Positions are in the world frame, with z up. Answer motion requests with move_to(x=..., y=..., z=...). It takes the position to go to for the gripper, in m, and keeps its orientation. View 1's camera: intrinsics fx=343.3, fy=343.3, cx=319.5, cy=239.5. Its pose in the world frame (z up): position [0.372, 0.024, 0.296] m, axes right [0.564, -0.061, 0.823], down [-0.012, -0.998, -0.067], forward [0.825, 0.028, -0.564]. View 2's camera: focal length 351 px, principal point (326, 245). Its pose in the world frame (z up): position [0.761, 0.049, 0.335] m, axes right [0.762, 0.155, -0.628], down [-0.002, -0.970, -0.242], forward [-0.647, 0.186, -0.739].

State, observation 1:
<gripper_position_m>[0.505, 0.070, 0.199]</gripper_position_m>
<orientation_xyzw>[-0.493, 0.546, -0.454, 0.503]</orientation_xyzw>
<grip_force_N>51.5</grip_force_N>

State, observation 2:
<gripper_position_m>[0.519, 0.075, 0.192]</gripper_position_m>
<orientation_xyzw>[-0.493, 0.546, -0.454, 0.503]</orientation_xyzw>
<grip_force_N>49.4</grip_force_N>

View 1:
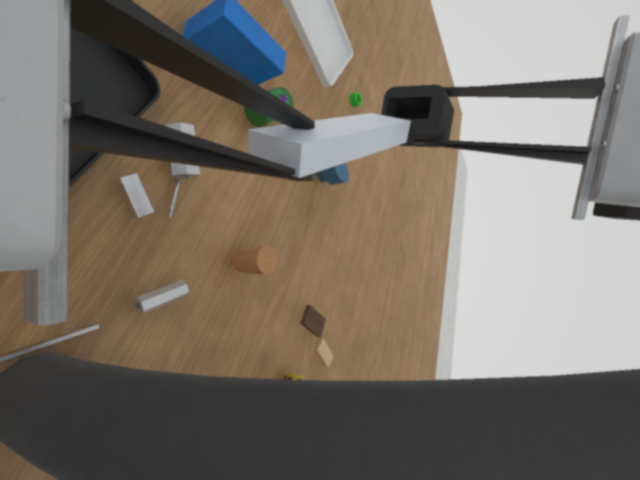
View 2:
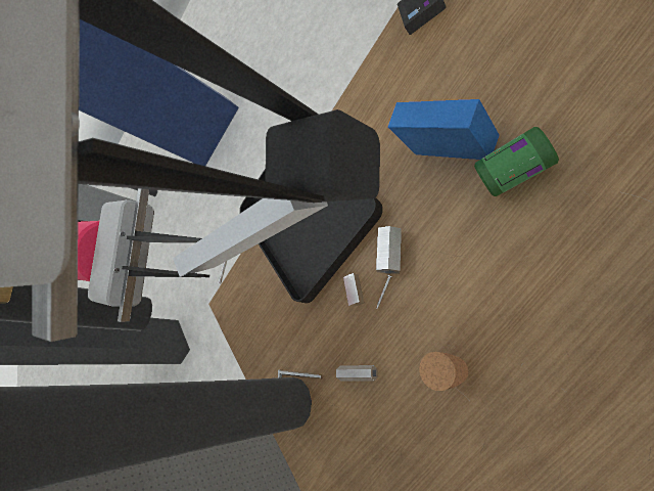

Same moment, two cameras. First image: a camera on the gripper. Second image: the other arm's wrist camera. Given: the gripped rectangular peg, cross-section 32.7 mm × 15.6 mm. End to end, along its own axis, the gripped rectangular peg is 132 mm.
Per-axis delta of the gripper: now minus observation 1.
[0.014, 0.005, -0.007]
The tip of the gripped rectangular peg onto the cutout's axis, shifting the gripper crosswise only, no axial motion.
move_to(x=0.520, y=0.087, z=0.207)
